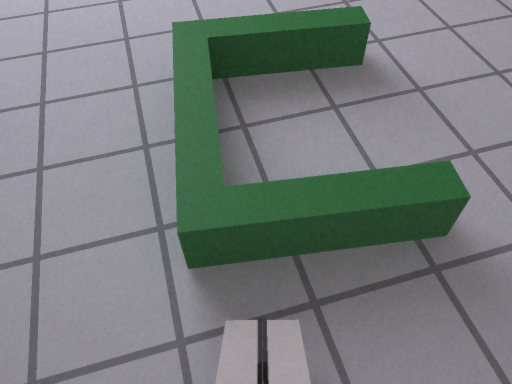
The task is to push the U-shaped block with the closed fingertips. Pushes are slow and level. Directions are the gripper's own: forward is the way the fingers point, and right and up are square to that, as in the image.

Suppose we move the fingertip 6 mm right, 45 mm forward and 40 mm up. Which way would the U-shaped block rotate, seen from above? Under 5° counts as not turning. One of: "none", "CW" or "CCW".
none

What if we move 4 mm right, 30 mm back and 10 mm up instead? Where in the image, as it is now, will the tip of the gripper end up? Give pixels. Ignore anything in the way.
(276, 354)

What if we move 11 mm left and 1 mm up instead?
(230, 330)
